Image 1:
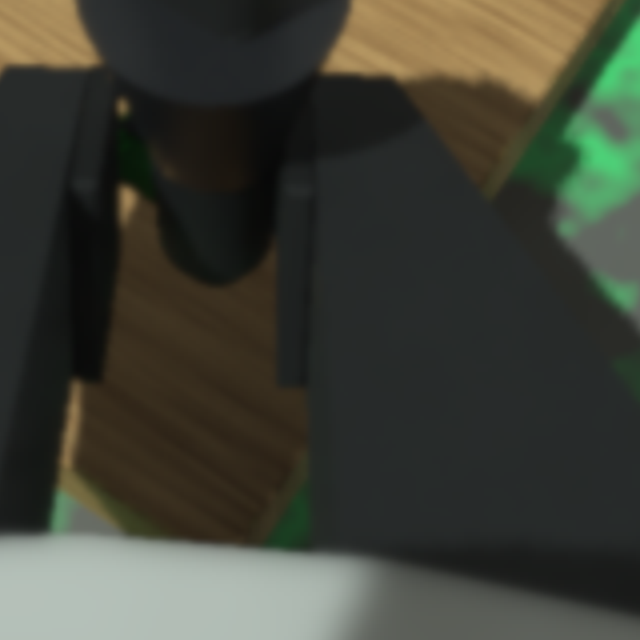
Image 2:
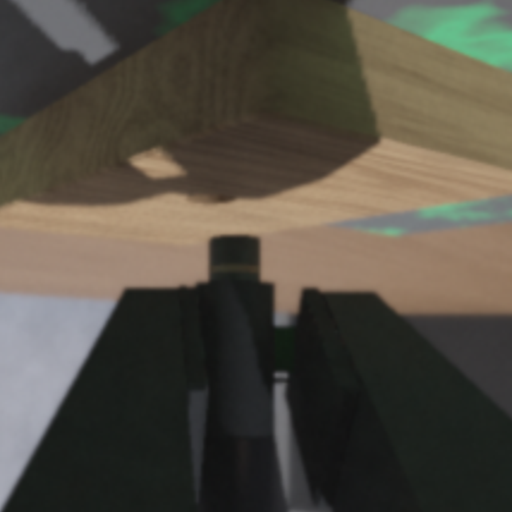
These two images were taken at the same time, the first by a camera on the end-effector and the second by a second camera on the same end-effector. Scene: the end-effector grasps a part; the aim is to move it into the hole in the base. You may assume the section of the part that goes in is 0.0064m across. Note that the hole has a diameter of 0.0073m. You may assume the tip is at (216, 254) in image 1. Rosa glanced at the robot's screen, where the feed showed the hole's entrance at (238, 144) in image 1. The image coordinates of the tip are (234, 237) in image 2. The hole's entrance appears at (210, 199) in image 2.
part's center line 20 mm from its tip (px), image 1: (215, 152)
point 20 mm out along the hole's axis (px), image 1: (239, 37)
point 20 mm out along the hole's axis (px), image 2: (208, 338)
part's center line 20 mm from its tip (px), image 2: (233, 402)
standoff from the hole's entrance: 7.4 mm
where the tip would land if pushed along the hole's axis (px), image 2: (235, 178)
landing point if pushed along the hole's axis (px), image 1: (217, 285)
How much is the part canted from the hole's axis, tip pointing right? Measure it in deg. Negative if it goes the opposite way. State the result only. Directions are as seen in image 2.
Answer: 0
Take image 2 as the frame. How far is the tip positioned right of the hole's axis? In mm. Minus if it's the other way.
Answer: 3.3
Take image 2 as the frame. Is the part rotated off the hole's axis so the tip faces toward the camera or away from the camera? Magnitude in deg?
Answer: 0°
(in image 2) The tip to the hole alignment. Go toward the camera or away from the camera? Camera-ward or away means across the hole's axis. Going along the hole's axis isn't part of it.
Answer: away
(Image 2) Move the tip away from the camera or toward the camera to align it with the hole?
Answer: away
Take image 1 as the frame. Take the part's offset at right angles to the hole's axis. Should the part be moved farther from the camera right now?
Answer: Yes
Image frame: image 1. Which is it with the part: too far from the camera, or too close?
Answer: Too close to the camera, 14.0 mm.
